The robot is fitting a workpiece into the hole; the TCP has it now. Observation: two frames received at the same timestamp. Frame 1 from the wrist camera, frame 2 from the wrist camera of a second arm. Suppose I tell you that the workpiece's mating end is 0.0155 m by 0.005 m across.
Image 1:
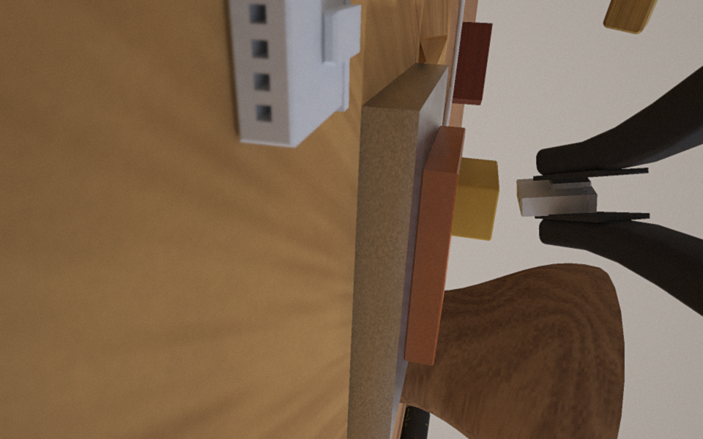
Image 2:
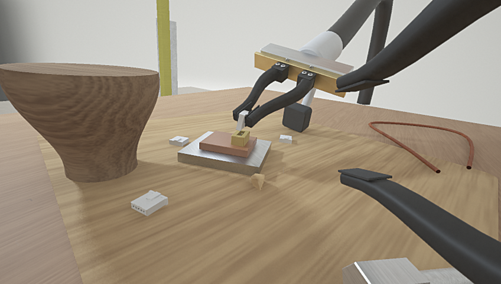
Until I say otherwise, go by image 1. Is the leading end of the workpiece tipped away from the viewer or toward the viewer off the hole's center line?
away
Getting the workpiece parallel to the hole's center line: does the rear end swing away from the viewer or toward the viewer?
away
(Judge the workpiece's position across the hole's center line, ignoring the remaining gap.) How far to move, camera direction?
3.6 mm toward the camera.
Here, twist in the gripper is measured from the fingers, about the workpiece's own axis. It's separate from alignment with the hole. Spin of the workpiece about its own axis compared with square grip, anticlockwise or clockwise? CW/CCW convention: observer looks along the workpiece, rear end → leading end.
anticlockwise
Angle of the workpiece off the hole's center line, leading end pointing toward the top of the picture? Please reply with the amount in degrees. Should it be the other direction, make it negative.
-10
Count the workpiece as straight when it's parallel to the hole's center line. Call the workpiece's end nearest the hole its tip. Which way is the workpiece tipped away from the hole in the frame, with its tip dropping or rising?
dropping
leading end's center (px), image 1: (518, 197)
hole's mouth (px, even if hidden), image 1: (494, 198)
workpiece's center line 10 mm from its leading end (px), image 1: (559, 195)
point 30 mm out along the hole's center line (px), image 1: (618, 213)
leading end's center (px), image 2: (240, 128)
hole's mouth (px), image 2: (240, 133)
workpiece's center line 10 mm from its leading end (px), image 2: (242, 119)
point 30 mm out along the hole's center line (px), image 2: (243, 104)
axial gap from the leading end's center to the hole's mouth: 6.3 mm
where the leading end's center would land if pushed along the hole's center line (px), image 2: (239, 134)
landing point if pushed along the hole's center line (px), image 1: (494, 194)
